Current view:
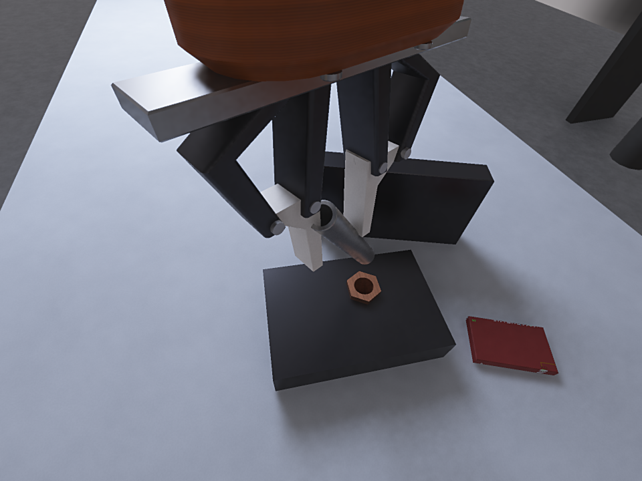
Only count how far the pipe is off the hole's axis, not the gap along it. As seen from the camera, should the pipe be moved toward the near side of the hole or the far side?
near
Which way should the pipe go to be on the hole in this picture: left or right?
right
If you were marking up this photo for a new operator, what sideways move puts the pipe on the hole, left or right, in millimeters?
Right, 4.6 mm
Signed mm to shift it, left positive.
-4.6 mm
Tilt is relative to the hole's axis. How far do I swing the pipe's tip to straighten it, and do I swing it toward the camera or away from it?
31°, toward the camera
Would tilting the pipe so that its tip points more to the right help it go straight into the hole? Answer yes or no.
no
